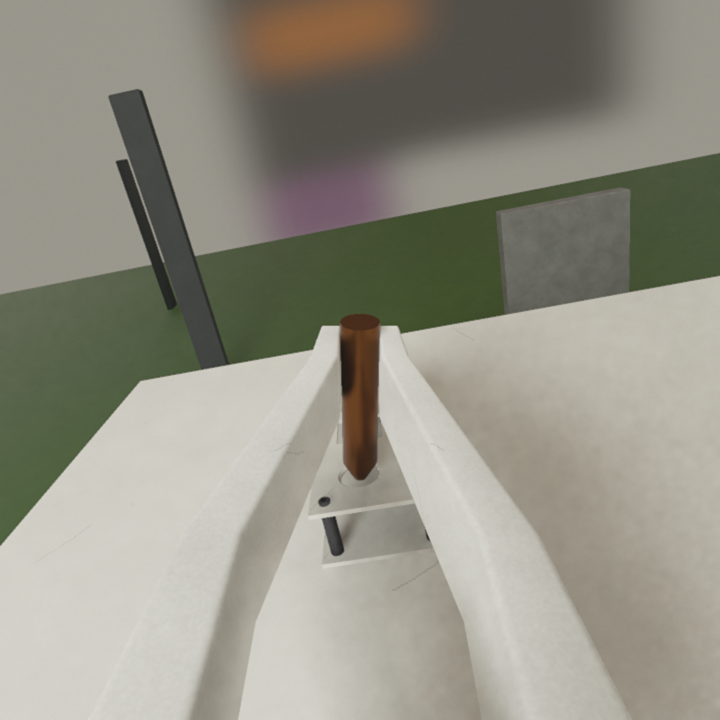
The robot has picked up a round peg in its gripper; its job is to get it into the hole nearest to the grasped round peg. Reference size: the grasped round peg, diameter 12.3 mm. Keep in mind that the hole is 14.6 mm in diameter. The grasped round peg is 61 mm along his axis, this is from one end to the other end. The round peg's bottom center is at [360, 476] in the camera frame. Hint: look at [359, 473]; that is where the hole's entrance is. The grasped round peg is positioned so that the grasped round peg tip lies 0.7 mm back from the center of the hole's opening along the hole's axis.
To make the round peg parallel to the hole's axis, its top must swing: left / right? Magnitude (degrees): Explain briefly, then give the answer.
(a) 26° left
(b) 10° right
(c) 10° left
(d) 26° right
Bottom at [360, 476]
50 mm back along its center line: [360, 354]
If it were straight, that would be at [331, 350]
The difference has a component of 26.9 px right
At about 3.12 px/mm, that's 26.9 / 3.12 = 8.6 mm
Its top leans asin(8.6 / 50) = 10° that way, so its bottom points left
Answer: c
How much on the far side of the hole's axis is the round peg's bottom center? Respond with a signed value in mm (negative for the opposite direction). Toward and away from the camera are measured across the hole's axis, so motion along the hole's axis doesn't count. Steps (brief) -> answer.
Bottom at [360, 476], hole at [359, 473]
Gap along the axis ≈ 0.7 mm
Pushed straight in, it lands at [360, 477]
Its miss has a component of 4.2 px to the near side
Scale that way ≈ 1.61 px/mm
Offset = 4.2 / 1.61 = 2.6 mm
Answer: -2.6
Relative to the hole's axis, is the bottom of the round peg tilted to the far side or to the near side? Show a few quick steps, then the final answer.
If it were straight, the round peg would be seen about 55° from end-on
It's seen about 49° from end-on
Its top leans 55 - 49 = 6° to the near side, so its bottom points to the far side
Answer: Far side
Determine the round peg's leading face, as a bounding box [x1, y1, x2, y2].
[353, 471, 366, 480]
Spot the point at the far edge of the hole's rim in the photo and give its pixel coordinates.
[357, 462]
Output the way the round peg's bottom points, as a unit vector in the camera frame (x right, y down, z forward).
[0.00, 0.87, 0.48]
